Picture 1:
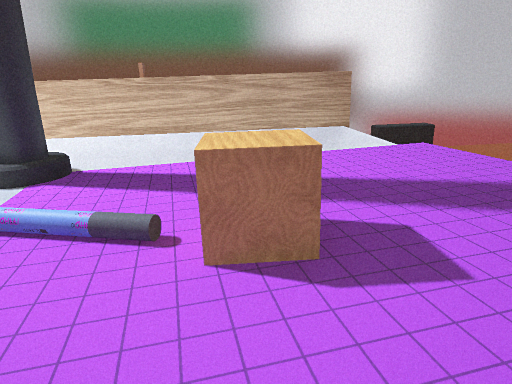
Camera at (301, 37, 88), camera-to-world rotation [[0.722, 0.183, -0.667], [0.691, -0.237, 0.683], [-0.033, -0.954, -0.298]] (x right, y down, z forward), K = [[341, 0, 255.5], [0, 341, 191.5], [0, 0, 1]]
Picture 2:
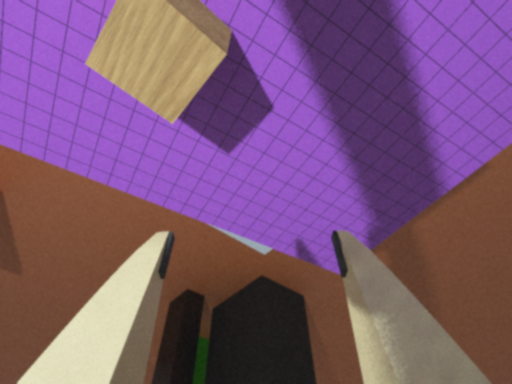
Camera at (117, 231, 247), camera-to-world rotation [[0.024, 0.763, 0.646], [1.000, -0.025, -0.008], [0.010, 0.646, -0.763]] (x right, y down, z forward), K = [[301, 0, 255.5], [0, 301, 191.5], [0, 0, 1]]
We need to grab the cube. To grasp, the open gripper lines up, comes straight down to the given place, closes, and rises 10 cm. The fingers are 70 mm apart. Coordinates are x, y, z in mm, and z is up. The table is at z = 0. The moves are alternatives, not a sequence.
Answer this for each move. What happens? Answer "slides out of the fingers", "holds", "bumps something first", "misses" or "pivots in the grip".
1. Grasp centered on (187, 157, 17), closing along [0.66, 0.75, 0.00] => holds
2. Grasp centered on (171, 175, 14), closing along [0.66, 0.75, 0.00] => holds
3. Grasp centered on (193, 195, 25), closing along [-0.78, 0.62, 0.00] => holds
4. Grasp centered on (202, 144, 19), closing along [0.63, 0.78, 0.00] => misses
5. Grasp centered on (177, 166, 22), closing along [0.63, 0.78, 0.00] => holds
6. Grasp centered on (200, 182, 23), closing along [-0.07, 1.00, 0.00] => slides out of the fingers
